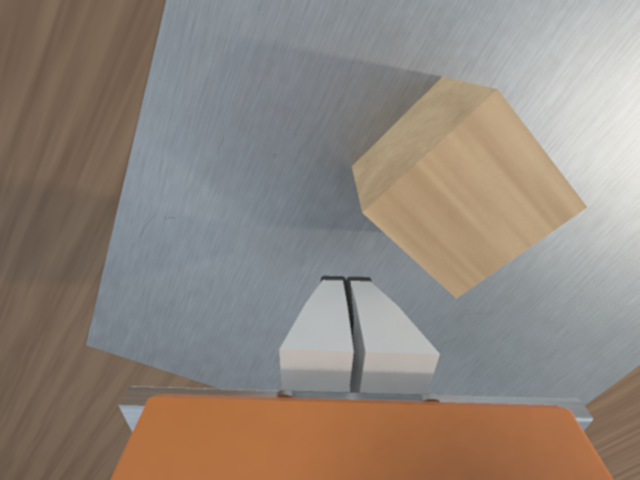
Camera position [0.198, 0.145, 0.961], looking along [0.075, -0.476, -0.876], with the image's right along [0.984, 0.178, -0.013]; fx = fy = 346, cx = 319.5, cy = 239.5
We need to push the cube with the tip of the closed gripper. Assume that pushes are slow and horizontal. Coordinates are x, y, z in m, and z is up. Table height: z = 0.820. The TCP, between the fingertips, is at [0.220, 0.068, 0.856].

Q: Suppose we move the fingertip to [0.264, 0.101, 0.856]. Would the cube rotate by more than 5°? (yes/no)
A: yes

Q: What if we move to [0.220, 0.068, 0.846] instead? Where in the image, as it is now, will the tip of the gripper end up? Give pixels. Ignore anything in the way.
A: [343, 275]

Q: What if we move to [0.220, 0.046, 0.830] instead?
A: [332, 293]

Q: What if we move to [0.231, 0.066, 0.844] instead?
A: [367, 280]

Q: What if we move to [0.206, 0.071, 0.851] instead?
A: [310, 270]

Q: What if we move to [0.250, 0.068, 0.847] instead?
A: [415, 288]

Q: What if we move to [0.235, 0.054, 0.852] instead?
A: [372, 317]
